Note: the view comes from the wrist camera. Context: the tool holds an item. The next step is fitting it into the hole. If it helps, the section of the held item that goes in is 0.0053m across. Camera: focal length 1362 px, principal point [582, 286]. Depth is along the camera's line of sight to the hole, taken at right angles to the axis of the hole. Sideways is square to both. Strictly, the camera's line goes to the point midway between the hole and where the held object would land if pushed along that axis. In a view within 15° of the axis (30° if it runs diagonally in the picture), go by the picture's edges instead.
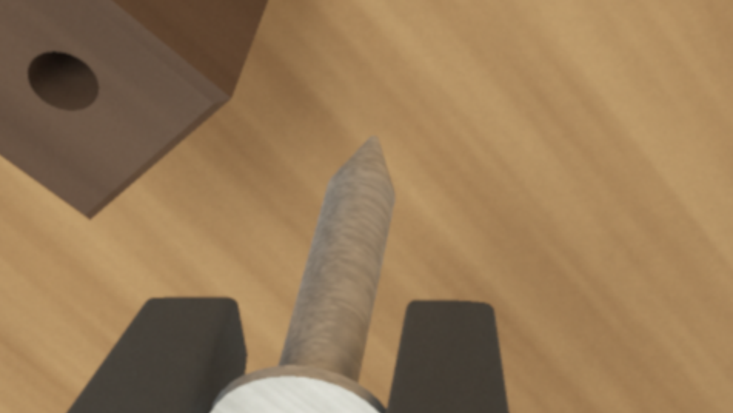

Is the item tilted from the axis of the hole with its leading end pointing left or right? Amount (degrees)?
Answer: Right, 1 degree
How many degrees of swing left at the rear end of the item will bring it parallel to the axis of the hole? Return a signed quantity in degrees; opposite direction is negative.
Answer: -1
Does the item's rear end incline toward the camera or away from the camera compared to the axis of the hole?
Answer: Toward
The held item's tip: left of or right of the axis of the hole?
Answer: Right
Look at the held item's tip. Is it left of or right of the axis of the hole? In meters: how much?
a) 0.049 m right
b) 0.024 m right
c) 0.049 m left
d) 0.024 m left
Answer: b
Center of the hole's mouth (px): [63, 81]
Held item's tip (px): [374, 139]
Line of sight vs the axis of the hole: 38 degrees
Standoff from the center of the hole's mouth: 0.001 m
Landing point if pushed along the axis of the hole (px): [376, 129]
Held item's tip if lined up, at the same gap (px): [57, 91]
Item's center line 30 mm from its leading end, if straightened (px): [314, 406]
